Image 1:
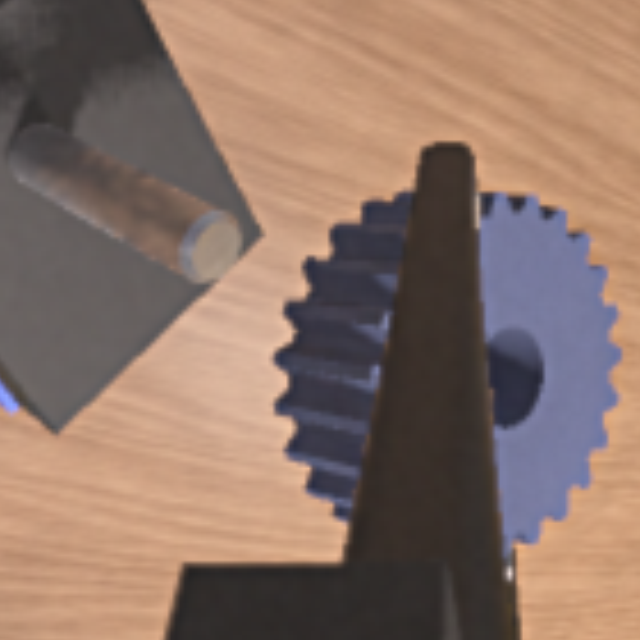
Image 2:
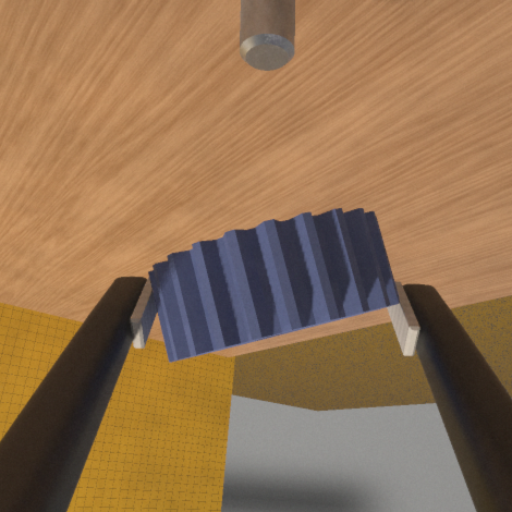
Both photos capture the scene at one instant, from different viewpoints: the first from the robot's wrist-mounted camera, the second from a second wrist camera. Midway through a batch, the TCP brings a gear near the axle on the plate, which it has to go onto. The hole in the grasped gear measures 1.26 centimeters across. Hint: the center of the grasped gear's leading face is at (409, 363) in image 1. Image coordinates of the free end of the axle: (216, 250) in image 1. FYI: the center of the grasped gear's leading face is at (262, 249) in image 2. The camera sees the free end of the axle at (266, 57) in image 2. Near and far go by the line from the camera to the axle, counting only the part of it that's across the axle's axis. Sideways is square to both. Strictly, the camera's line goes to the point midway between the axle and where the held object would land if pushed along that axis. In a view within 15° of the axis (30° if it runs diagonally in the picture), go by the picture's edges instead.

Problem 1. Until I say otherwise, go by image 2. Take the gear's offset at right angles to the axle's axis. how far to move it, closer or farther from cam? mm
farther, 3 mm

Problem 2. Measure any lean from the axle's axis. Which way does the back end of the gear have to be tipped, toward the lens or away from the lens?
Toward the lens
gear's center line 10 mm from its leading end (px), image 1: (466, 371)
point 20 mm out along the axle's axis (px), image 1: (304, 294)
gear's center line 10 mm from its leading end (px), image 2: (275, 297)
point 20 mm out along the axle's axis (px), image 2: (265, 144)
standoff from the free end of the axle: 43 mm
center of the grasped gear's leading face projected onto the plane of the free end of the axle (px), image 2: (266, 49)
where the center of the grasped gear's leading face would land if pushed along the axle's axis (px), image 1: (203, 259)
